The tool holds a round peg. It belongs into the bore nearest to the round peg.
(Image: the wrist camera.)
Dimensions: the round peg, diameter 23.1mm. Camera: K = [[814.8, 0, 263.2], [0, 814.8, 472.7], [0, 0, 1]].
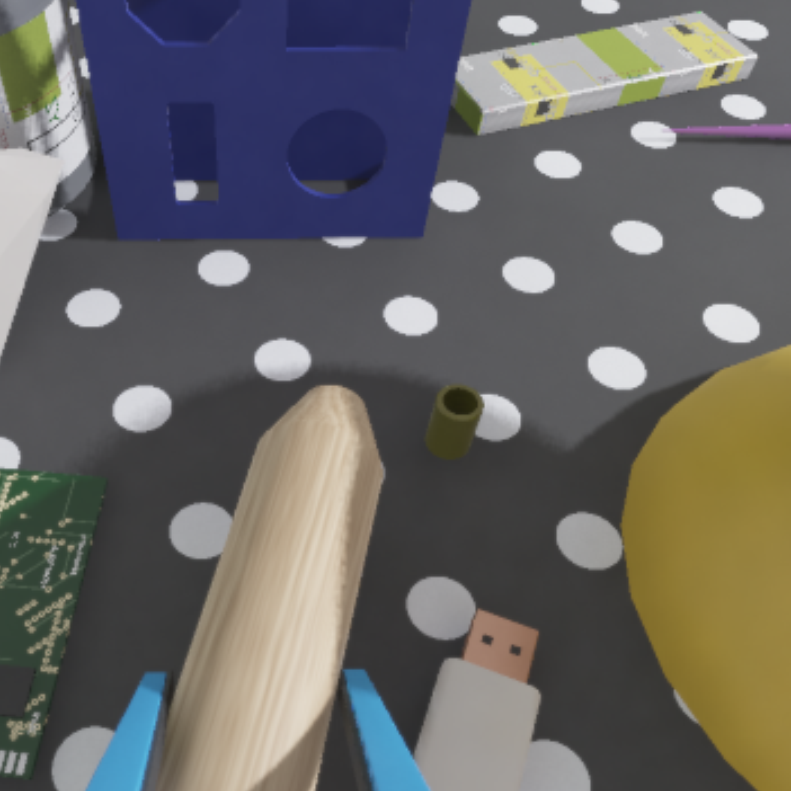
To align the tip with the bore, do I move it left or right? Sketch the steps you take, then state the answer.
Tip at x=335, y=405, bore at x=336, y=155
Gap along the axis ≈ 82.7 mm
Pushed straight in, it lands at x=312, y=144
Its miss has a component of 23.1 px left
Scale that way ≈ 4.06 px/mm
Offset = 23.1 / 4.06 = 5.7 mm
Answer: right
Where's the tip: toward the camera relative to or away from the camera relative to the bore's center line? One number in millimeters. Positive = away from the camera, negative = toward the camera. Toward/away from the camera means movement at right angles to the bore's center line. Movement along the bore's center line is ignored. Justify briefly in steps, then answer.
Tip at x=335, y=405, bore at x=336, y=155
Gap along the axis ≈ 82.7 mm
Pushed straight in, it lands at x=312, y=144
Its miss has a component of 14.7 px toward the camera
Scale that way ≈ 3.57 px/mm
Offset = 14.7 / 3.57 = 4.1 mm
Answer: -4.1
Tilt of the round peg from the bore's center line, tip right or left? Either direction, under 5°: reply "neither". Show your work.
Tip at x=335, y=405
50 mm back along its center line: x=268, y=648
If it were straight, that would be at x=356, y=658
The difference has a component of 86.7 px left
At about 6.45 px/mm, that's 86.7 / 6.45 = 13.4 mm
Its tail end leans asin(13.4 / 50) = 16° that way, so its tip points right
Answer: right
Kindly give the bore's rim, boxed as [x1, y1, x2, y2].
[287, 109, 387, 197]
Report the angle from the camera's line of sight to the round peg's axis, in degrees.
51°
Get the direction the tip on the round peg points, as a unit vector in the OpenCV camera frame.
[0.25, -0.80, 0.54]
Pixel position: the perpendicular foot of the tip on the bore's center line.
x=366, y=416
